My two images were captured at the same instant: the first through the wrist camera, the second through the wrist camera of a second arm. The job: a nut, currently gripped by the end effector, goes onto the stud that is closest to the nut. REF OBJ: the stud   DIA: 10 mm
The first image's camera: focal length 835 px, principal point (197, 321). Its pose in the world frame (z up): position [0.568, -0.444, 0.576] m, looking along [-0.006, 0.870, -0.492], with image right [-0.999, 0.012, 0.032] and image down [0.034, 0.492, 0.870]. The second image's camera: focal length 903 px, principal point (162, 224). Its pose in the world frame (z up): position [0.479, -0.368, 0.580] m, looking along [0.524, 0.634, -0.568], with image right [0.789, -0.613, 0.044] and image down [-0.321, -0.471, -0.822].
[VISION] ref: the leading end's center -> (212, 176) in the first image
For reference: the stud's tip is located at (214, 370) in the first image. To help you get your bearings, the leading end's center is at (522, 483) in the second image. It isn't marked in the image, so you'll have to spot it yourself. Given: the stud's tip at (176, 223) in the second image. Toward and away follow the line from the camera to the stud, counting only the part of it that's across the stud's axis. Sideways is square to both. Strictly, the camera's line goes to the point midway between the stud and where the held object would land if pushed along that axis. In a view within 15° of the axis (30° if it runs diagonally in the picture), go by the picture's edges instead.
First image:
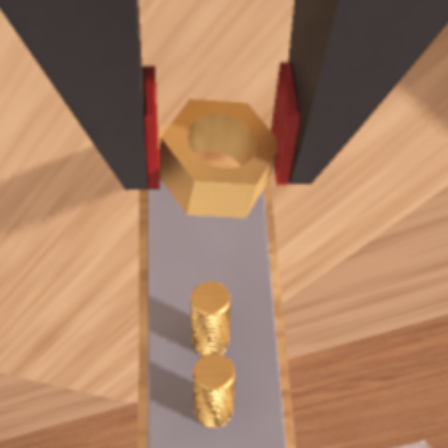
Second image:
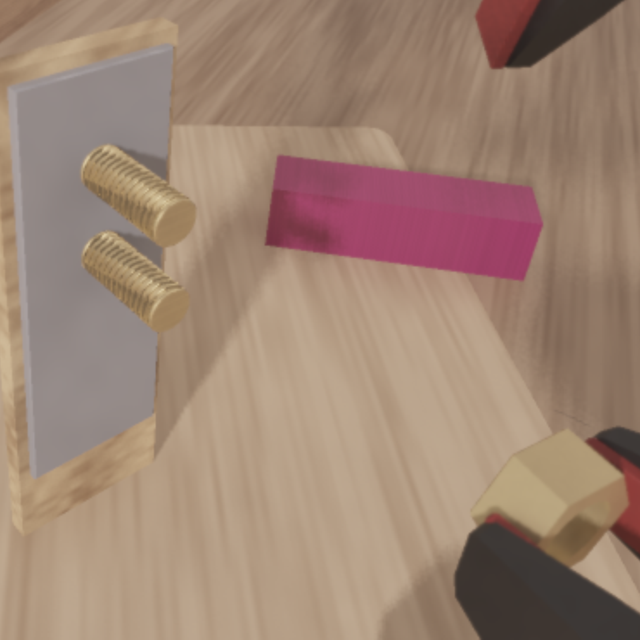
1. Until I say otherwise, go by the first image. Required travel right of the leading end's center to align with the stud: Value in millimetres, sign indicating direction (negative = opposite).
0.6
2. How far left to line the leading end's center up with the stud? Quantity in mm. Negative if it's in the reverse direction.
-0.6
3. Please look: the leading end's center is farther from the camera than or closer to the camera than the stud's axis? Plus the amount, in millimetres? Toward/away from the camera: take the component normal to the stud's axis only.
Farther, 0.3 mm
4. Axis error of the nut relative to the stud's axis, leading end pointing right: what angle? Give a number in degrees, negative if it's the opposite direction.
-9
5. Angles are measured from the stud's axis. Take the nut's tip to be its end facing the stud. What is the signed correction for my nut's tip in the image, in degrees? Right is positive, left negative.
9°
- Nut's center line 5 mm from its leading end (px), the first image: (218, 155)
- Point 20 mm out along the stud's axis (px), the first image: (214, 328)
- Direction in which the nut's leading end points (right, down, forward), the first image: [-0.15, 0.49, 0.86]
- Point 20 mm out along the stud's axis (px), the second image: (254, 282)
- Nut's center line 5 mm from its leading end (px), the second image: (553, 512)
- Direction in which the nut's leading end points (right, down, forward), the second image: [-0.48, -0.51, 0.72]
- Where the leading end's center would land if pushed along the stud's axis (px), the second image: (178, 224)
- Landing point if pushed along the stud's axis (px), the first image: (211, 369)
